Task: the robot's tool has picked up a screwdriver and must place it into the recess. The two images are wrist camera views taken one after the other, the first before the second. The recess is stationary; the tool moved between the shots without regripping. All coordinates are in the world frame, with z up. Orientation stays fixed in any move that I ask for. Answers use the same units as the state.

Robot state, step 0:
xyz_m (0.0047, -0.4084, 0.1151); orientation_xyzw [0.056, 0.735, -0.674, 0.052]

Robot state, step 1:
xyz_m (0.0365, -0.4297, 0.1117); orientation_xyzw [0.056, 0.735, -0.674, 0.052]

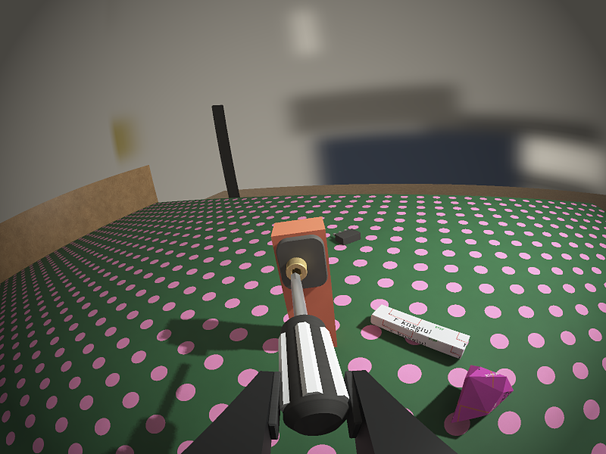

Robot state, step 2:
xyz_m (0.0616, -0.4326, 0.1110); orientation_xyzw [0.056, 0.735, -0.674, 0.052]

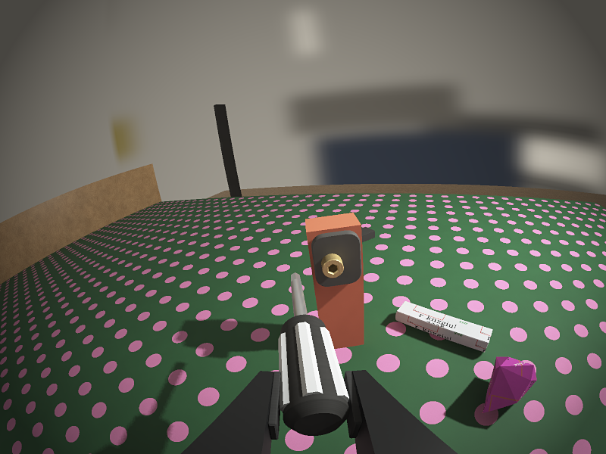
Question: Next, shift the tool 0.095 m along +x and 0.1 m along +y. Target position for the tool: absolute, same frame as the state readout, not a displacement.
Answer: (0.1566, -0.3326, 0.1110)

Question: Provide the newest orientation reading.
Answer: [0.056, 0.735, -0.674, 0.052]
